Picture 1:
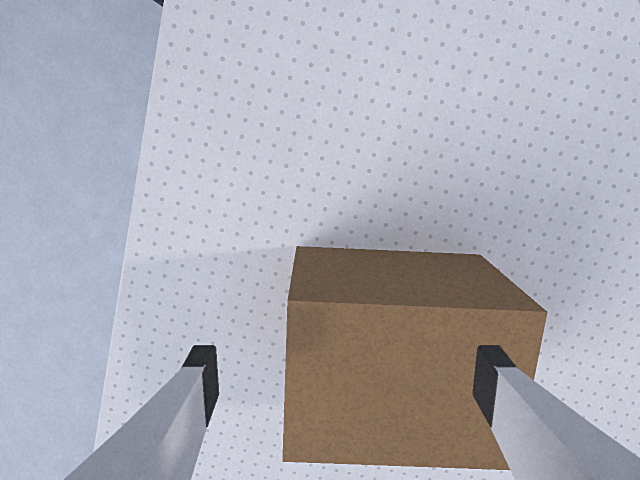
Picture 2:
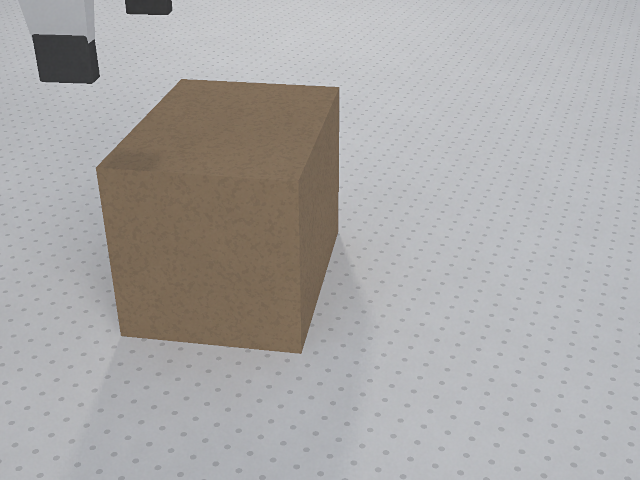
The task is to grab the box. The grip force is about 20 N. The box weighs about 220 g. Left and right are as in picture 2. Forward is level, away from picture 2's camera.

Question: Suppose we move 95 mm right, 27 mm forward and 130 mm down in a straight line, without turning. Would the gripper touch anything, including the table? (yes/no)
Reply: yes
